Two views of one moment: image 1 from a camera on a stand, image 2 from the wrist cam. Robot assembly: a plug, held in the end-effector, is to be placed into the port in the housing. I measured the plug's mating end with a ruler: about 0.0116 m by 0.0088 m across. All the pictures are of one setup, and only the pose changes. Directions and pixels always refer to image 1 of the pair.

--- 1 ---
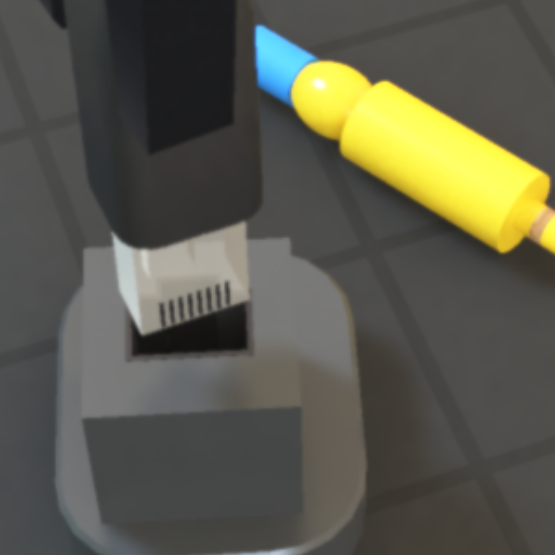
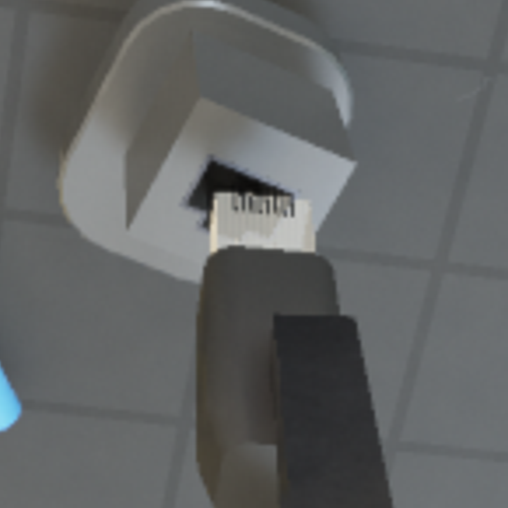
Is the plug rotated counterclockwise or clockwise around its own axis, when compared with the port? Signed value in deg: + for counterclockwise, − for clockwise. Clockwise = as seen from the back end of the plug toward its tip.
20

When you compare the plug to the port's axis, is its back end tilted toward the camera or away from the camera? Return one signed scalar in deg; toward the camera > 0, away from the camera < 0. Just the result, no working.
-6
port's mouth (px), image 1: [189, 324]
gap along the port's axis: 10 mm

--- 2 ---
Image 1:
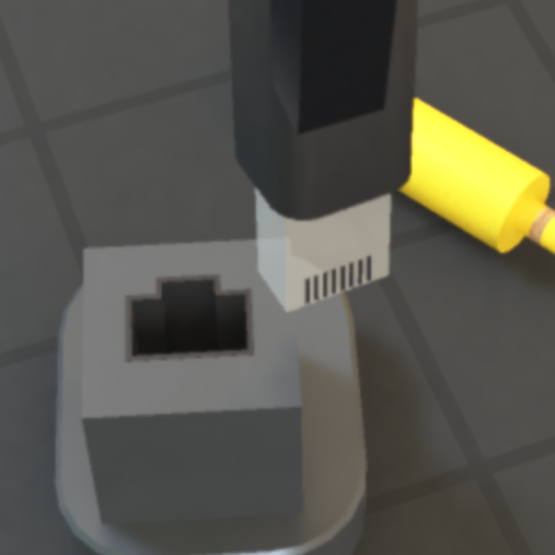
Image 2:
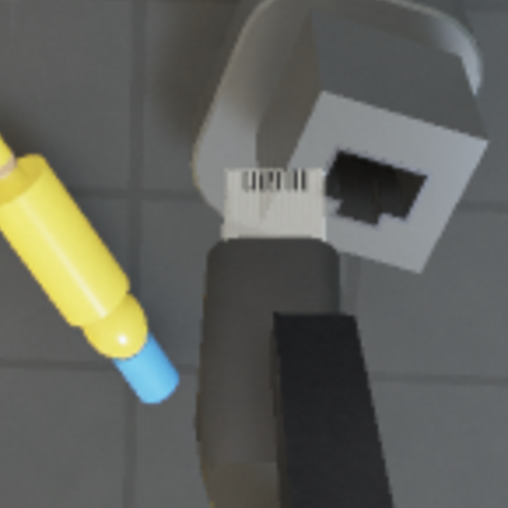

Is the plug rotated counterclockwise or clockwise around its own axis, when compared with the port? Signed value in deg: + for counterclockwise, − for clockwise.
24

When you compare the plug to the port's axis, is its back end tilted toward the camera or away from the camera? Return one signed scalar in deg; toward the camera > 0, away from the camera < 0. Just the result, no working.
-8

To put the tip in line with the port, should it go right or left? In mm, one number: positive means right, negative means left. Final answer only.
-14
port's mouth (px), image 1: [189, 324]
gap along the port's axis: 9 mm

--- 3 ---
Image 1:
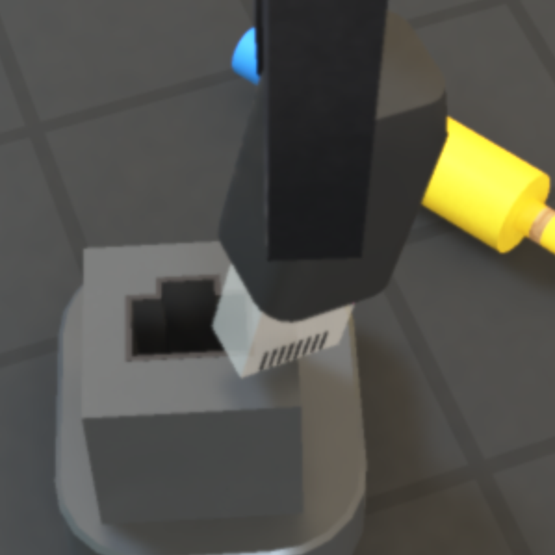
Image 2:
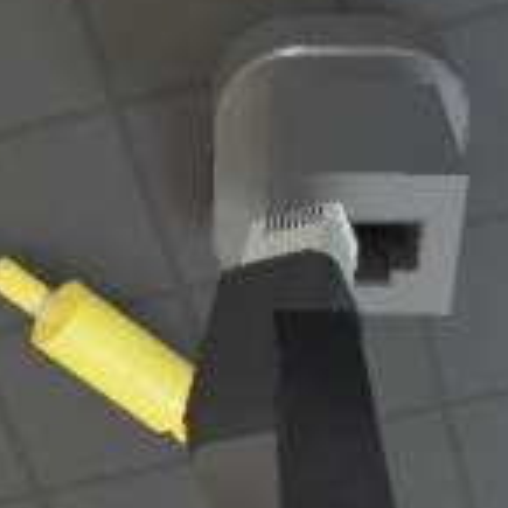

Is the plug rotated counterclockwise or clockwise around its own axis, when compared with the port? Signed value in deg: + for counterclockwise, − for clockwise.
24

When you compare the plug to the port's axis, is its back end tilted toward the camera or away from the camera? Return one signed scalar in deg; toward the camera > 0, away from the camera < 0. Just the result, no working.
3

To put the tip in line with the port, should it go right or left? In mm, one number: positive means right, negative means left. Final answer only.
-9
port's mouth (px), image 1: [189, 324]
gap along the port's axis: 4 mm
